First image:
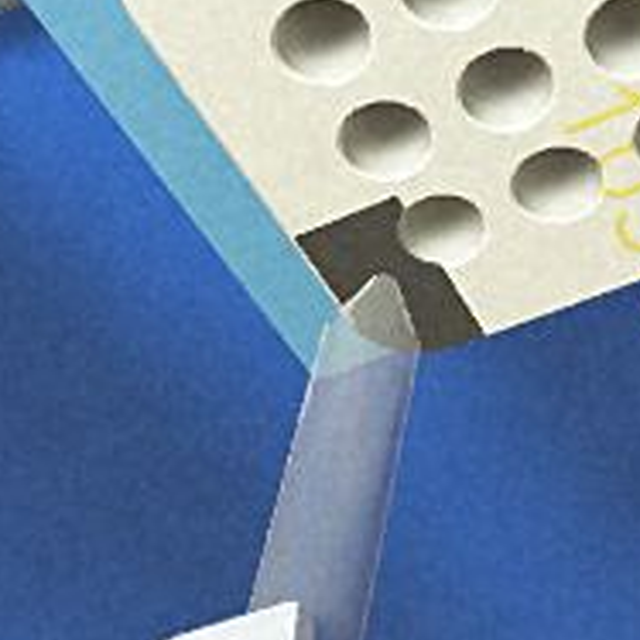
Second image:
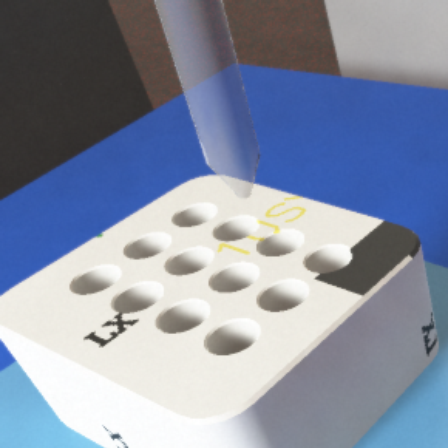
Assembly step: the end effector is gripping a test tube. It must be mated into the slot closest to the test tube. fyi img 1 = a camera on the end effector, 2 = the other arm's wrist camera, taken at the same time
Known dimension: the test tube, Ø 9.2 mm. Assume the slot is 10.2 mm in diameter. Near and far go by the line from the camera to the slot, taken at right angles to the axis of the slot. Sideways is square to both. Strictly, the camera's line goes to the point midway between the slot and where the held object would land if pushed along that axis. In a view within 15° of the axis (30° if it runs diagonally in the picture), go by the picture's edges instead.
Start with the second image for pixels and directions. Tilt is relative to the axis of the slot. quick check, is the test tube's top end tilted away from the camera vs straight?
no

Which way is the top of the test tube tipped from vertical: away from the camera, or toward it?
toward

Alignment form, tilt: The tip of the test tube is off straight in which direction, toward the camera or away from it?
The tip is off straight by 9.3° away from the camera.

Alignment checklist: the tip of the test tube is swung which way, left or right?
left

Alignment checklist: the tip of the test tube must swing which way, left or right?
right

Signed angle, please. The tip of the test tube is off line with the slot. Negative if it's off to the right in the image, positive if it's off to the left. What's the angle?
3.2°
